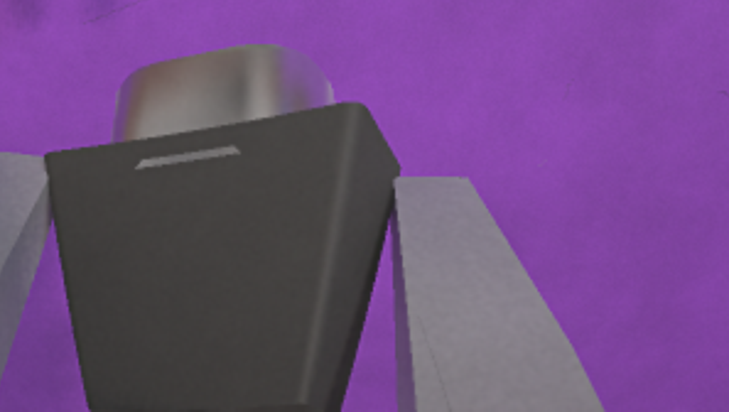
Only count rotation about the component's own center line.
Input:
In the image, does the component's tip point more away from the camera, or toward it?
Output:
away

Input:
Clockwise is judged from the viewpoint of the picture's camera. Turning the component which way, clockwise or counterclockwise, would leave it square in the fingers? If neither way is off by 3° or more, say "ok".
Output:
clockwise
